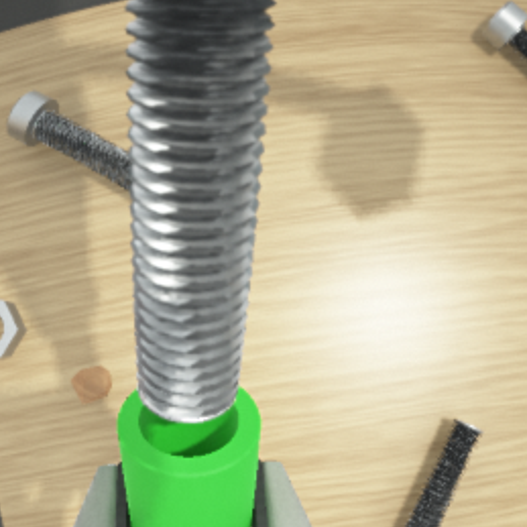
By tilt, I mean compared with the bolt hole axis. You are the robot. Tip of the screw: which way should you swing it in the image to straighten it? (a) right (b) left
a
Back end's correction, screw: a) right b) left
b
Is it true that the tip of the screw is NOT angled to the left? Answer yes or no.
no
